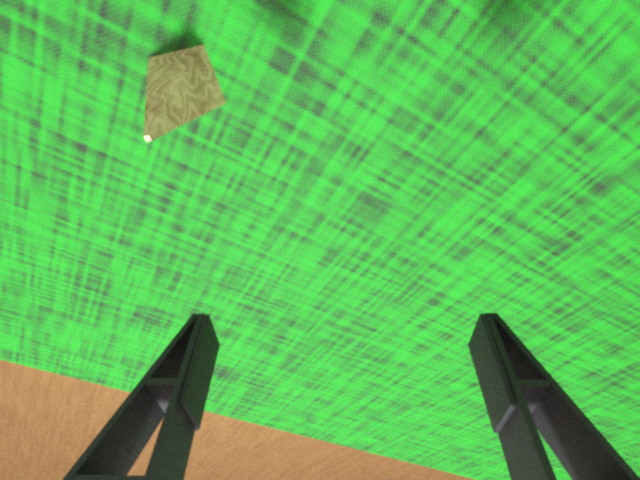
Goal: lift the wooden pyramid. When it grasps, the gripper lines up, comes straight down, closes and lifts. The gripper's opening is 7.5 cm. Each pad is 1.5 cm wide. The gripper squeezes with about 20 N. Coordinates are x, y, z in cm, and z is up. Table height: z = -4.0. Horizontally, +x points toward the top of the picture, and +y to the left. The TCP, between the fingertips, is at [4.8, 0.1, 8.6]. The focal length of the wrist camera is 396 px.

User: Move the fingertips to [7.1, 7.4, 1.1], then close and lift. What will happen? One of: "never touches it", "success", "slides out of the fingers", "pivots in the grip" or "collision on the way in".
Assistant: success

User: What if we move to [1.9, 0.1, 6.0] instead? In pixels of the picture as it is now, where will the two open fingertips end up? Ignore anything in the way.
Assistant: [242, 318] and [435, 318]

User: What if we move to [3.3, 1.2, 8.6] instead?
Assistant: [187, 357] and [422, 357]

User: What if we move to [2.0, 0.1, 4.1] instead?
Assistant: [249, 279] and [427, 278]

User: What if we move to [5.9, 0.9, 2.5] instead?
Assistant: [224, 182] and [416, 179]

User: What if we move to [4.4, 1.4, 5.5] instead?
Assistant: [197, 263] and [407, 262]
